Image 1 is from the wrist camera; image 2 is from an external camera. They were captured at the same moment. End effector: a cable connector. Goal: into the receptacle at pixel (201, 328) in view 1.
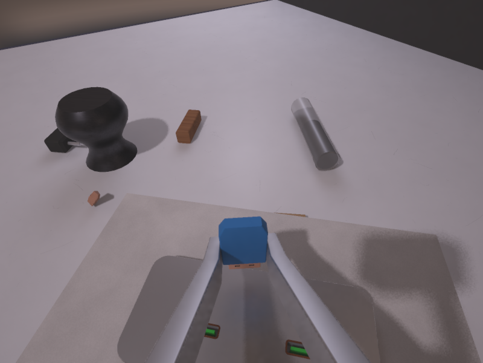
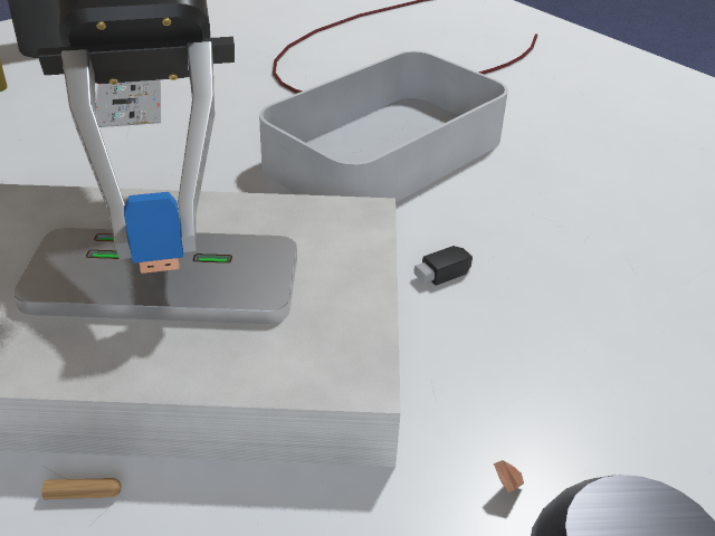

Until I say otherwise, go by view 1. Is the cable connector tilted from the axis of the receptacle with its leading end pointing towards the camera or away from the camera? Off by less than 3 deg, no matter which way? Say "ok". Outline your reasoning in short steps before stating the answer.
If it were straight, the cable connector would be seen about 28° from end-on
It's seen about 28° from end-on
Its top leans 28 - 28 = 0°
So: ok
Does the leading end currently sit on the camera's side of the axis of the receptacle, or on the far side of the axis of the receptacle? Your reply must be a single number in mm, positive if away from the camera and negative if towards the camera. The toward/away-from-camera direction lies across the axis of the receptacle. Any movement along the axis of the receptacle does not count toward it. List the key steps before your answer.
View 1: leading end at [244, 264], receptacle at [201, 328]
View 2: leading end at [160, 268], receptacle at [212, 258]
Let g be the gap along the axis, d the offset away from view 1's camera, and s the offset to the right in view 1
s ≈ 31.5 mm
In view 1 it looks 19.2 mm out along the axis: 0.32 g + 0.91 d - 0.26 s = 19.2
In view 2 it looks -2.4 mm out along the axis: 0.8 g - 0.59 d - 0.12 s = -2.4
Solving: g = 19.0 mm, d = 23.4 mm
So: 23.4
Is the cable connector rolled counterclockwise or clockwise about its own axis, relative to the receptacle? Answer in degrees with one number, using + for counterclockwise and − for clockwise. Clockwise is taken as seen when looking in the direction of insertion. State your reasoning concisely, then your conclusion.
Across its leading end, its midline runs from [228, 265] to [260, 263]
Matched to the receptacle, that would run from [229, 262] to [259, 267]
So it's rolled about 14° counterclockwise
So: 14
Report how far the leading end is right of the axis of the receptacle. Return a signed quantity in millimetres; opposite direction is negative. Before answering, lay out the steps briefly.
Leading end at [244, 264], receptacle at [201, 328]
Gap along the axis ≈ 18.9 mm
Pushed straight in, it lands at [245, 278]
Its miss has a component of 51.7 px right
Scale that way ≈ 1.64 px/mm
Offset = 51.7 / 1.64 = 31.5 mm
So: 31.5
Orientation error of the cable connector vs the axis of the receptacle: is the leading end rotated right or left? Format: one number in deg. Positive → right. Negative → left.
0
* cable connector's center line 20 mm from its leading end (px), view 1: [243, 246]
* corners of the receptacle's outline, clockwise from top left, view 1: [187, 320], [218, 327], [216, 337], [184, 330]
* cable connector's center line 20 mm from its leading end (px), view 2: [155, 236]
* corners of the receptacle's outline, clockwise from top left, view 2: [196, 254], [230, 255], [229, 262], [194, 260]
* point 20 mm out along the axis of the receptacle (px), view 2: [209, 228]
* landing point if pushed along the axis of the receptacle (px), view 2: [164, 297]
